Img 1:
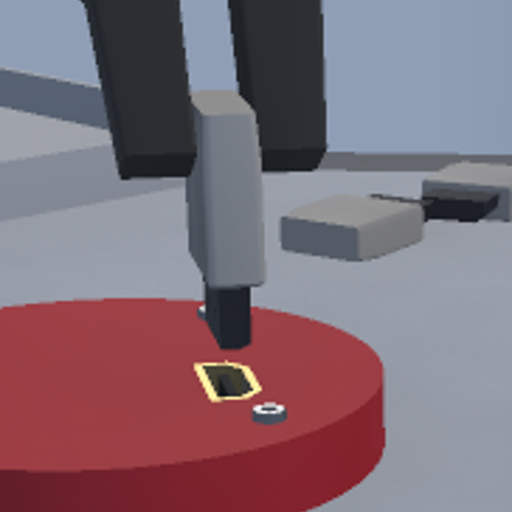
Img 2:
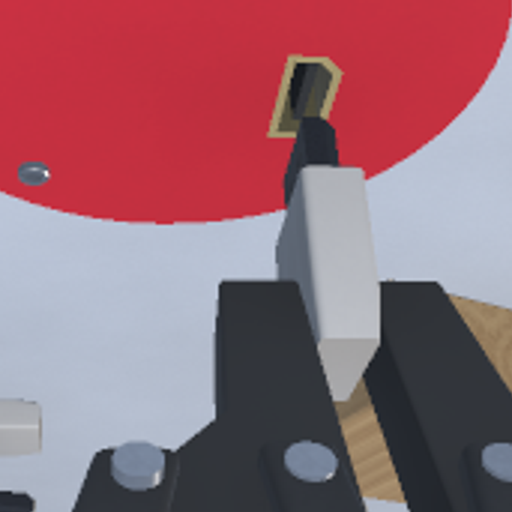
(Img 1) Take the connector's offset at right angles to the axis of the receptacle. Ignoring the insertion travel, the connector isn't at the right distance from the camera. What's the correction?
Move it farther from the camera.
